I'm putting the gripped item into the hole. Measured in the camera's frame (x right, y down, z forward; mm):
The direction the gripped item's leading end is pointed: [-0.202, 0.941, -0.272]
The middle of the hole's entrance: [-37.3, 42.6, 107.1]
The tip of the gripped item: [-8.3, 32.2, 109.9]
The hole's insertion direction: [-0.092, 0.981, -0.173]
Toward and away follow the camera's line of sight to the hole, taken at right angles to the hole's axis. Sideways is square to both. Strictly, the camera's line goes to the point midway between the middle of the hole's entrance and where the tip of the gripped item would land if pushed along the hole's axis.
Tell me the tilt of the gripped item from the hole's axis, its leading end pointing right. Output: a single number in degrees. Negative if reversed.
-7
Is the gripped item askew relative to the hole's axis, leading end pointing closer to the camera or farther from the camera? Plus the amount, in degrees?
Closer, 5°
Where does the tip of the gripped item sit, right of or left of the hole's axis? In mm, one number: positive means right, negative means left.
28
